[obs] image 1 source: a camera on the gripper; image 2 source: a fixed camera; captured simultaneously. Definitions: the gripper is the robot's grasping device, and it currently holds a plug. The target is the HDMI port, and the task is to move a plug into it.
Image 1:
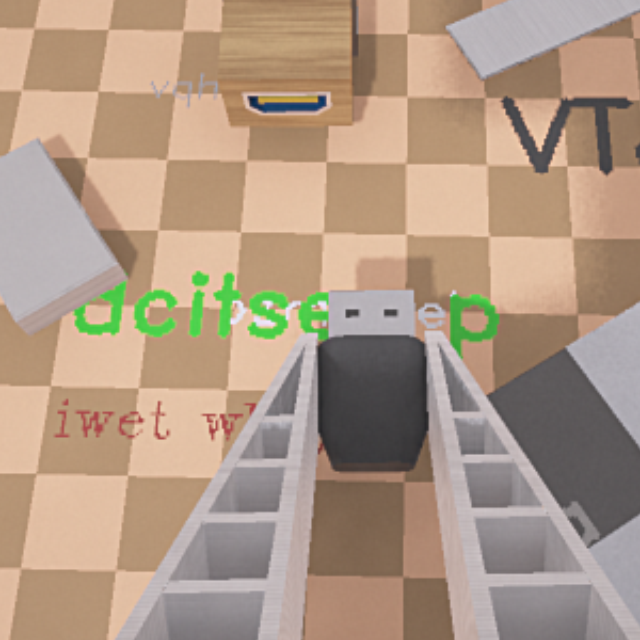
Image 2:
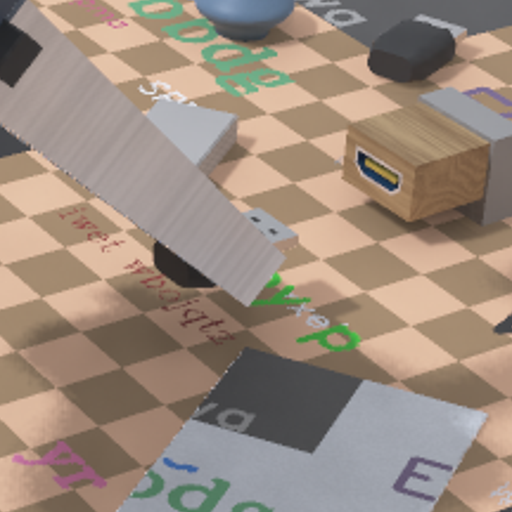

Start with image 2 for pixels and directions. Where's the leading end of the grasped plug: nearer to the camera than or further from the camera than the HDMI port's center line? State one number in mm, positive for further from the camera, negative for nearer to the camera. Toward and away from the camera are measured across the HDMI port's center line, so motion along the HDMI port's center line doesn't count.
-15

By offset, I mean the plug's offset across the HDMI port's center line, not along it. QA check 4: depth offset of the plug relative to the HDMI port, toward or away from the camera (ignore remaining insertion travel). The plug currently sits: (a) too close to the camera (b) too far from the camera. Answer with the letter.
a

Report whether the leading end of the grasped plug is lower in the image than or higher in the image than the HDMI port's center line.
lower

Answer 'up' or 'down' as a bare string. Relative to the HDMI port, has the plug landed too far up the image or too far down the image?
down

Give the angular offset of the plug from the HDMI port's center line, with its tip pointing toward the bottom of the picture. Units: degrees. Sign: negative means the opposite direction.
0
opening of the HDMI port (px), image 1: [288, 103]
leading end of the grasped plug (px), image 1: [371, 294]
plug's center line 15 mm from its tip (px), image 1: [372, 380]
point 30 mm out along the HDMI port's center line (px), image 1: [284, 246]
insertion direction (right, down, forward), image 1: [-0.01, -0.94, 0.35]
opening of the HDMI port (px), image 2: [377, 172]
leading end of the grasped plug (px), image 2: [278, 229]
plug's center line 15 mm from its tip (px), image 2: [223, 247]
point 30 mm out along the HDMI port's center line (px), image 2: [275, 204]
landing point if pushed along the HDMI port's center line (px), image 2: [423, 183]
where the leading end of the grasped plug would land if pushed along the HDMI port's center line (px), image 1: [368, 88]

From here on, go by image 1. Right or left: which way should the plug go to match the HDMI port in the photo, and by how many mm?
Left, 15 mm
